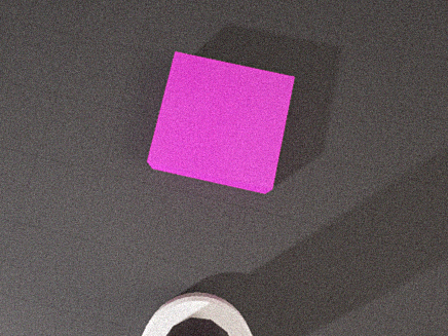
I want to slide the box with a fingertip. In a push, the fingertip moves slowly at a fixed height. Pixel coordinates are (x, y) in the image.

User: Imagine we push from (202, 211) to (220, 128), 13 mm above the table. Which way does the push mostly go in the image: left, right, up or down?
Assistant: up

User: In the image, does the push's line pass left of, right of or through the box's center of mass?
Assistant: Through it

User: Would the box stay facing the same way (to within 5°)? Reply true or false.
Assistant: true
